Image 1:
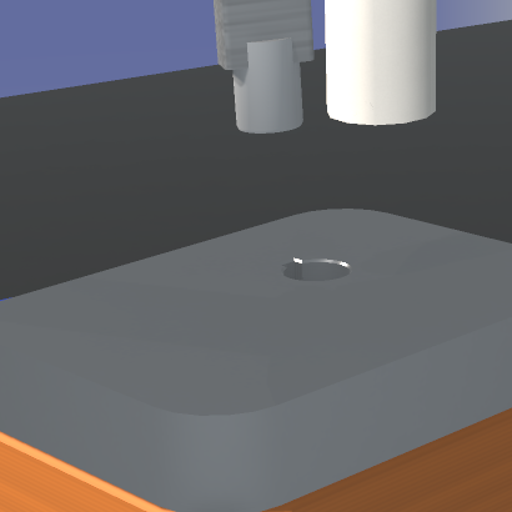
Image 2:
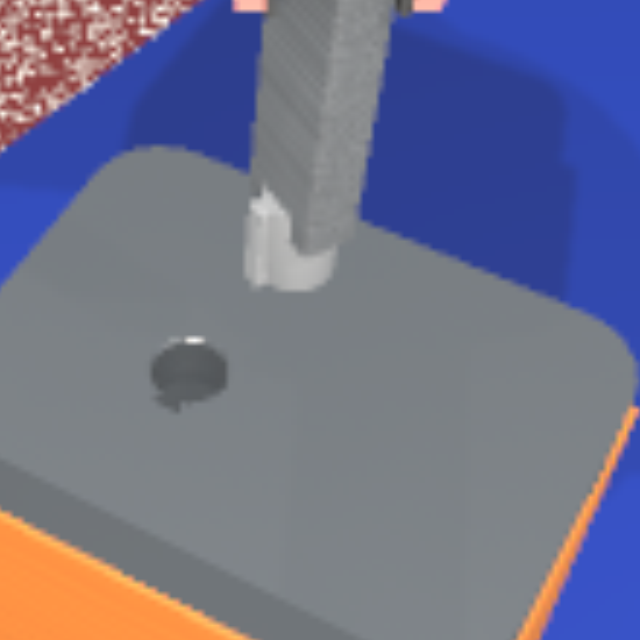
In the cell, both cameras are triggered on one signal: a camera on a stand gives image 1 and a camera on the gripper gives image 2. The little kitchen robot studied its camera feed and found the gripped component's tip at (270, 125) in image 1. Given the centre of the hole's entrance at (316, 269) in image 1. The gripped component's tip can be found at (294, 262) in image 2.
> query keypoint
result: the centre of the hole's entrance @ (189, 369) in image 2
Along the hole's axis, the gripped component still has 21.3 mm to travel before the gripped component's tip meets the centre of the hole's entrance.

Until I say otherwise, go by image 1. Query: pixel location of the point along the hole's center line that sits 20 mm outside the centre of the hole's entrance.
(313, 118)
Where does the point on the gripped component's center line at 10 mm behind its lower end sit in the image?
(264, 43)
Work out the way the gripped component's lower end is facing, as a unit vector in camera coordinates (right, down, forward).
[0.08, 0.93, 0.35]
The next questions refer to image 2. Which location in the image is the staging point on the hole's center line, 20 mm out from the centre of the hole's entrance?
(194, 251)
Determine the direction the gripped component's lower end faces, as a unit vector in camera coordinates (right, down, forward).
[0.01, 0.56, 0.83]
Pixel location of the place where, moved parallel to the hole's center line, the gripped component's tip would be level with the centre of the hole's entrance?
(279, 388)
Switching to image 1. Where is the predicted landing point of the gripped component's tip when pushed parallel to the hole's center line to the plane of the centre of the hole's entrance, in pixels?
(275, 292)
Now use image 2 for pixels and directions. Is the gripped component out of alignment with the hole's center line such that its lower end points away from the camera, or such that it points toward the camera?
Away
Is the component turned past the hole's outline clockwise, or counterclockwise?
clockwise
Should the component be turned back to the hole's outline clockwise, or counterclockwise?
counterclockwise
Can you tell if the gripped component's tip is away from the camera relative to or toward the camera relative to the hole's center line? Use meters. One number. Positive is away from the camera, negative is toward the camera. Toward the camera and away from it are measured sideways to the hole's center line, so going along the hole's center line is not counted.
-0.0016
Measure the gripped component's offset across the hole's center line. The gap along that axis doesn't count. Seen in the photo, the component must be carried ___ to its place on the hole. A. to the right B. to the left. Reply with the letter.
B
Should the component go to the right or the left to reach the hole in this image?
The left
